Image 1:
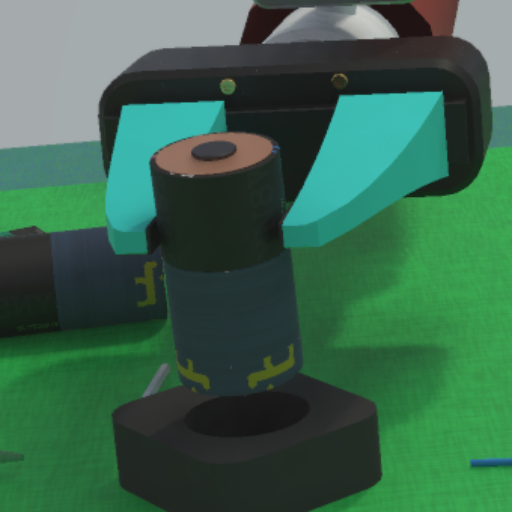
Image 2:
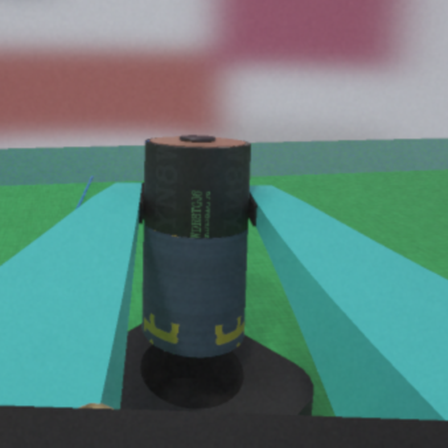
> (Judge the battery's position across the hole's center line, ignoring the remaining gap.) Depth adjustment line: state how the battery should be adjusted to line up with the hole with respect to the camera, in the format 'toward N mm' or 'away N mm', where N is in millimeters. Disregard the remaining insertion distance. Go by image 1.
away 1 mm
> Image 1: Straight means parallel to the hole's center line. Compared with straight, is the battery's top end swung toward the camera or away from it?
The top end is swung toward the camera.
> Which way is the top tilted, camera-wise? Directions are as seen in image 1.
Toward the camera.
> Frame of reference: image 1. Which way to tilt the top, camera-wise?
Away from the camera.
